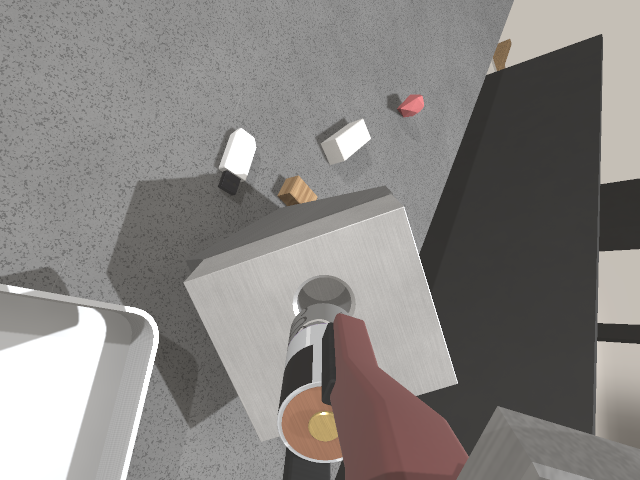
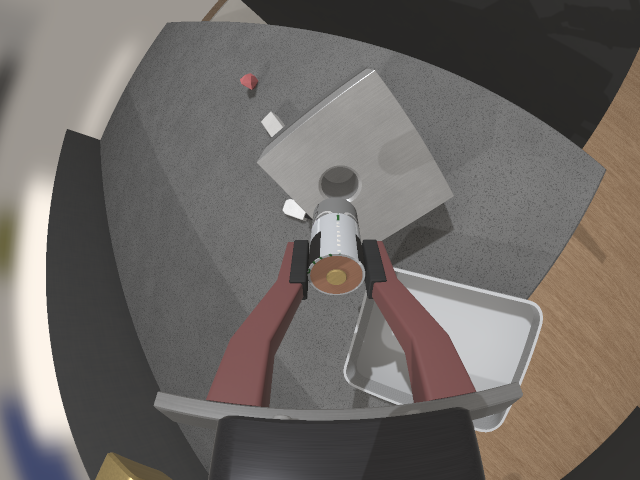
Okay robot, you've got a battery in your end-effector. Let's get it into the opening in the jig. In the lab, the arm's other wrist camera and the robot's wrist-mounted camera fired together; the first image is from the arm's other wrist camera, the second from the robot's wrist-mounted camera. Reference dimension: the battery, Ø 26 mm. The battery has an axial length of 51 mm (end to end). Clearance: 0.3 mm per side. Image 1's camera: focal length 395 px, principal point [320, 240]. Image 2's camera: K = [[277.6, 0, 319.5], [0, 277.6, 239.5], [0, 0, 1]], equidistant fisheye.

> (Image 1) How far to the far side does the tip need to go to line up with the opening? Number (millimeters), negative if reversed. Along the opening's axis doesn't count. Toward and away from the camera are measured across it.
5.3
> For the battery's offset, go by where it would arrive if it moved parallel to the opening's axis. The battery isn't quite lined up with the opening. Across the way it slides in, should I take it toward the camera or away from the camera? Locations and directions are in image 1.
away
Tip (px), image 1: [323, 333]
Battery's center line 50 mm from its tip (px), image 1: [325, 424]
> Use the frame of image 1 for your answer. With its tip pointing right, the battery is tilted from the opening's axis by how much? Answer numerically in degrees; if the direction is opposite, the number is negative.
0
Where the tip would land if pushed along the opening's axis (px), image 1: [323, 294]
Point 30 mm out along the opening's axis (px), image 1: [324, 335]
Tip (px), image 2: [335, 216]
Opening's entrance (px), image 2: [340, 185]
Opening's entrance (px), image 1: [324, 304]
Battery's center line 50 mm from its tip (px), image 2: [336, 276]
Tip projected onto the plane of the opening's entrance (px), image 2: [333, 188]
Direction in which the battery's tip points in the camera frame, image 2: [0.03, -0.60, 0.80]
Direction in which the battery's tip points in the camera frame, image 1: [0.00, -0.26, 0.97]
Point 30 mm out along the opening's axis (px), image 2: [342, 206]
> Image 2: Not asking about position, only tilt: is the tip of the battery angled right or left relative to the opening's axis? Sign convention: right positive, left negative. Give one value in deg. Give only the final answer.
1
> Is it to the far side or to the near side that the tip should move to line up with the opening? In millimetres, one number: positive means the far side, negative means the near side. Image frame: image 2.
-1.8
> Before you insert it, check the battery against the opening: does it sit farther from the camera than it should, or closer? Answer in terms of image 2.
Farther
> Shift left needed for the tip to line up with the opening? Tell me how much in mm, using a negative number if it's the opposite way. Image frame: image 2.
-5.1
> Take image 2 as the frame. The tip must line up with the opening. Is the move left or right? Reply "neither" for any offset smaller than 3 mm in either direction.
Right
